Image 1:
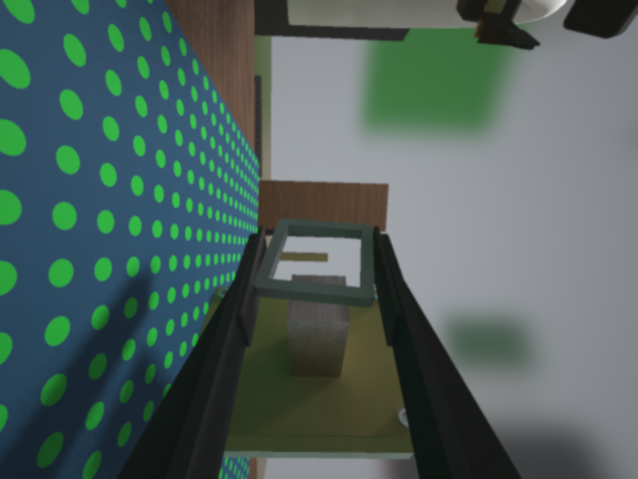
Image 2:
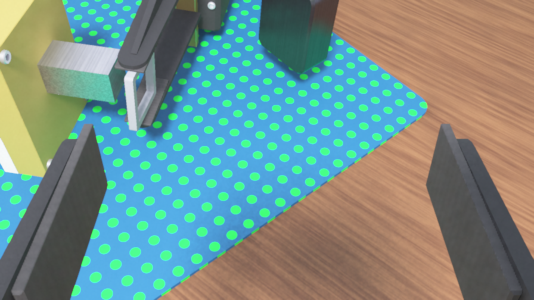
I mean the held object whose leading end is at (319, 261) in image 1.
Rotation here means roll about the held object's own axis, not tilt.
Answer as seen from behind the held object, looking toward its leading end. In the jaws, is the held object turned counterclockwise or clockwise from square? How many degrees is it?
Clockwise, 7 deg

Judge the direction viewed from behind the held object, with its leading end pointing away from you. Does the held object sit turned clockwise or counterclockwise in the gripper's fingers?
Clockwise

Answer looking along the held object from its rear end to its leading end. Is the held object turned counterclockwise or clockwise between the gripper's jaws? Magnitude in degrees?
Clockwise, 7 deg
